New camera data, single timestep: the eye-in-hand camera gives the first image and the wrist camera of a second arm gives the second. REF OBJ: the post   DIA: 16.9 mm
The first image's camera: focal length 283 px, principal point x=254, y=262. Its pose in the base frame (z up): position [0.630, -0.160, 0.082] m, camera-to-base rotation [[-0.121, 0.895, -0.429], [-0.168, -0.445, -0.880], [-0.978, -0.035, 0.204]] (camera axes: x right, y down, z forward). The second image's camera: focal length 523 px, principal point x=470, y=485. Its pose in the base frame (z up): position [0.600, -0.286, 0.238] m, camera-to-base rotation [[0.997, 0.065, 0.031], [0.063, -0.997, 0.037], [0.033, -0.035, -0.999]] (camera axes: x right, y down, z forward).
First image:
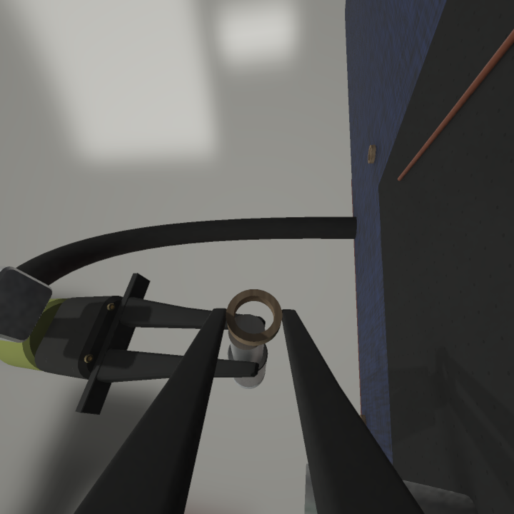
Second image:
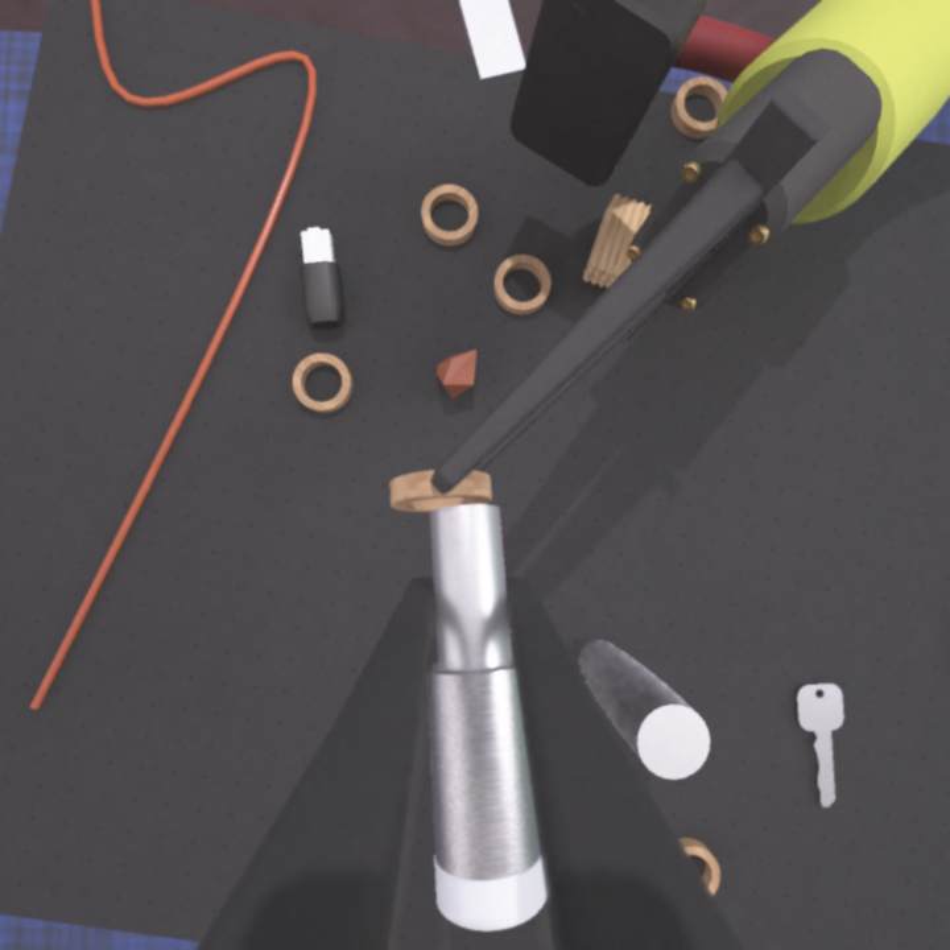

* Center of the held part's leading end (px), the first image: x=254, y=319
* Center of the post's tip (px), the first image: x=246, y=331
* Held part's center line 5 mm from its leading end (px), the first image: x=254, y=314
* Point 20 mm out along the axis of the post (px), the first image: x=245, y=314
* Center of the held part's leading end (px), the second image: x=441, y=504
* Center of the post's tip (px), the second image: x=464, y=510
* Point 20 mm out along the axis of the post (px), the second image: x=459, y=431
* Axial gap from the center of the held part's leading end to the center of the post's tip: 2.4 mm
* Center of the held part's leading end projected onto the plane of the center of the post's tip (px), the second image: x=442, y=513
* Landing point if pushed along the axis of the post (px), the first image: x=254, y=320
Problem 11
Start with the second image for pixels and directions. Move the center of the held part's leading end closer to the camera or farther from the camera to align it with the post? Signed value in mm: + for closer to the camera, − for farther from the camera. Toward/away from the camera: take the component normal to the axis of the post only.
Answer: 2.6
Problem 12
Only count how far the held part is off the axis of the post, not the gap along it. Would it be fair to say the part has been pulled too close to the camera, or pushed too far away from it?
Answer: pushed
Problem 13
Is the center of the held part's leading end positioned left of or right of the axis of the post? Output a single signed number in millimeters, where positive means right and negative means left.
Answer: -5.4
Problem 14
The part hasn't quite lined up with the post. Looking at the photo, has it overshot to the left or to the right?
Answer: It has overshot to the left.
